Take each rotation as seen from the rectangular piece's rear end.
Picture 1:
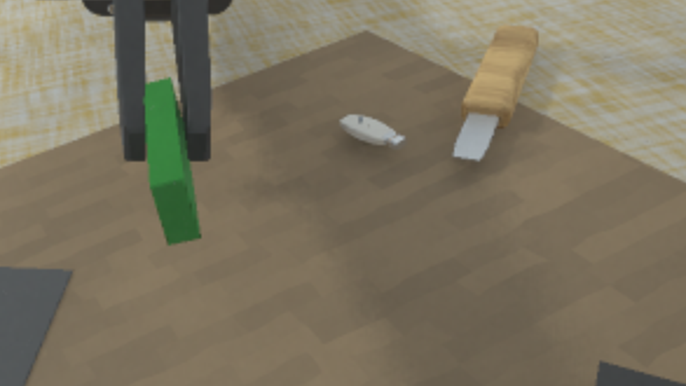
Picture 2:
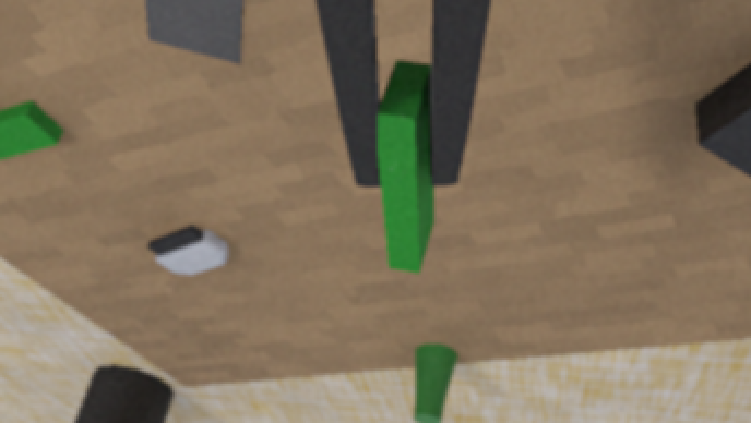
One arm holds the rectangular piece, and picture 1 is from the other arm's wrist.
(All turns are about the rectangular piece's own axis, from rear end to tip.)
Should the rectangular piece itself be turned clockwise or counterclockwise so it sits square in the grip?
Counterclockwise
